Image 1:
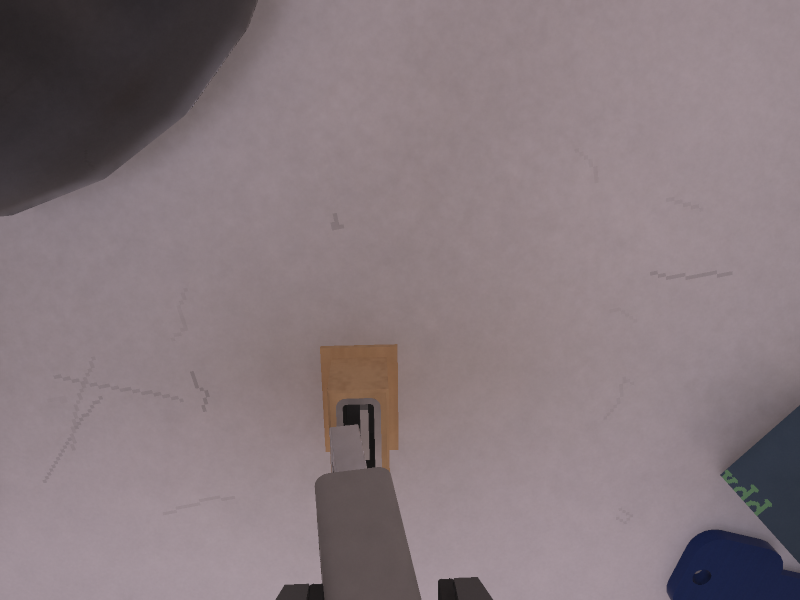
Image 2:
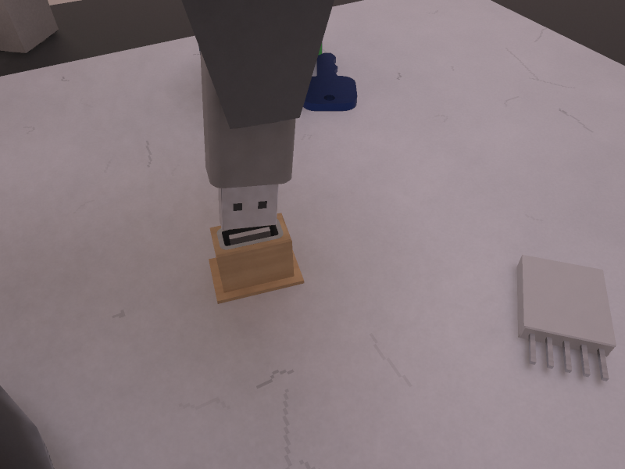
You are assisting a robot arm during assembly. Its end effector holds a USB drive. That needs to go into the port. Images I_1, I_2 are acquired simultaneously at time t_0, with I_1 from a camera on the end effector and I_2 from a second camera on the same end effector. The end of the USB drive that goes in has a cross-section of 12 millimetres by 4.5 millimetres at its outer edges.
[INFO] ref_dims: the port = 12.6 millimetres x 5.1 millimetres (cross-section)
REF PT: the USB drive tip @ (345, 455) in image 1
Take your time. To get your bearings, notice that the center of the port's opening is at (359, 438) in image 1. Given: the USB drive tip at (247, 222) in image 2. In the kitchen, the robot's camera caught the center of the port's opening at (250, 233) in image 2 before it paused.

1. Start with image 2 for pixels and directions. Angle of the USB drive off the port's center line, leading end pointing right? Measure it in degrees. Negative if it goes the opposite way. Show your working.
Leading end at (247, 222)
20 mm back along its center line: (248, 138)
If it were straight, that would be at (237, 147)
The difference has a component of 13.0 px right
At about 5.19 px/mm, that's 13.0 / 5.19 = 2.5 mm
Its tail end leans asin(2.5 / 20) = 7° that way, so its leading end points left
Answer: -7
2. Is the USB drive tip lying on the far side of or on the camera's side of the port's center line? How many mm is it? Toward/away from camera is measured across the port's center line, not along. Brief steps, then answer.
Image 2: leading end at (247, 222), port at (250, 233)
Image 1: leading end at (345, 455), port at (359, 438)
Let g be the gap along the axis, d the offset away from image 2's camera, and s the offset to the right in image 2
s ≈ -0.2 mm
In image 2 it looks 2.4 mm out along the axis: 0.71 g + 0.71 d = 2.4
In image 1 it looks -2.1 mm across the axis (right is positive): 1.0 d - 0.04 s = -2.1
Solving: g = 5.5 mm, d = -2.1 mm
Answer: 2.1 mm to the camera's side
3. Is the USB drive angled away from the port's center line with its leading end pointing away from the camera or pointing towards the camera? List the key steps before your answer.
If it were straight, the USB drive would be seen about 46° from end-on
It's seen about 55° from end-on
Its tail end leans 55 - 46 = 9° away from the camera, so its leading end points towards the camera
Answer: Towards
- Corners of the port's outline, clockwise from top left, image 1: (342, 404), (373, 403), (375, 470), (345, 471)
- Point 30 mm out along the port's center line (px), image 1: (354, 571)
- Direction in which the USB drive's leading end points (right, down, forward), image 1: [-0.18, -0.45, 0.88]
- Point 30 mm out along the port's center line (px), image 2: (234, 121)
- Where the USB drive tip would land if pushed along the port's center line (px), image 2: (250, 239)
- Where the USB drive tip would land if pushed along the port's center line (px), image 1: (346, 436)
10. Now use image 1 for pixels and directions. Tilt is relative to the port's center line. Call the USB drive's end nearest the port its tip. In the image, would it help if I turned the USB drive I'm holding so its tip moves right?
Yes
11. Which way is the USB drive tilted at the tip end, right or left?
Left
